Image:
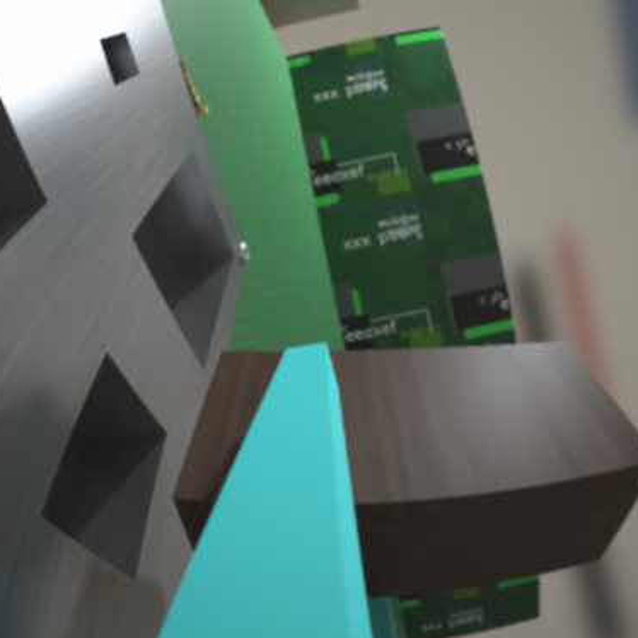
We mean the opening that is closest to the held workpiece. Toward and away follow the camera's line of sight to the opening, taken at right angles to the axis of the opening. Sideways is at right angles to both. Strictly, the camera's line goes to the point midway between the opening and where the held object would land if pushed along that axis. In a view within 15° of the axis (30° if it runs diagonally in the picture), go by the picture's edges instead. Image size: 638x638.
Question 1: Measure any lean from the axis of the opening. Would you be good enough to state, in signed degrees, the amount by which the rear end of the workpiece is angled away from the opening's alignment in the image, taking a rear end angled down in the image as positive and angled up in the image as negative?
+8°
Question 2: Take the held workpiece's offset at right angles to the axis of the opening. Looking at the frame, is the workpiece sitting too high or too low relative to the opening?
Too low
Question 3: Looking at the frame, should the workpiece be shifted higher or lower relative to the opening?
Higher
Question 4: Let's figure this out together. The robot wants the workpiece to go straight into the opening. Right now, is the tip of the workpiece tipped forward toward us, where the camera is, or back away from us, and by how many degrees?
Forward toward us, 11 degrees.
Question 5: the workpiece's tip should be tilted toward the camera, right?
no
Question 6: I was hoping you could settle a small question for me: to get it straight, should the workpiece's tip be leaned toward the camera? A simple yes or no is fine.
No
